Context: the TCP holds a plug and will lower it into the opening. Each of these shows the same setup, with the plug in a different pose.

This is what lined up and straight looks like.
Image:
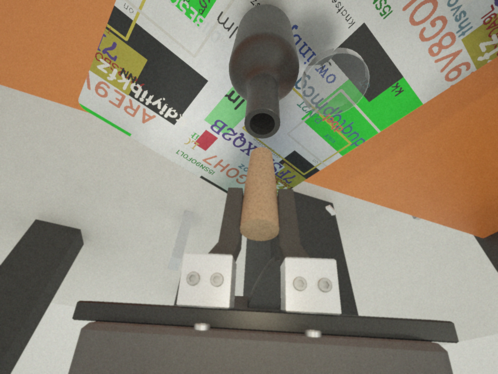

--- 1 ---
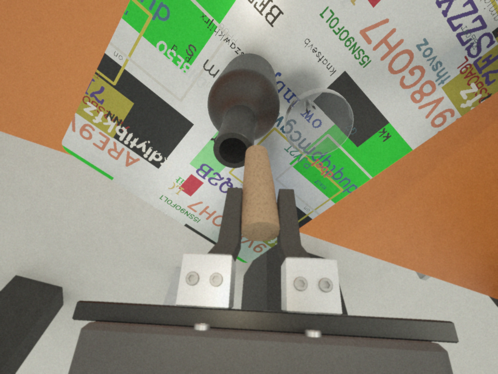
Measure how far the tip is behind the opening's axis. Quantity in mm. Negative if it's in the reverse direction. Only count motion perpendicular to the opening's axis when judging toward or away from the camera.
-2
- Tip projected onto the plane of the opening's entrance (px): [256, 150]
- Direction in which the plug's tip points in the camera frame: [-0.01, -0.77, 0.64]
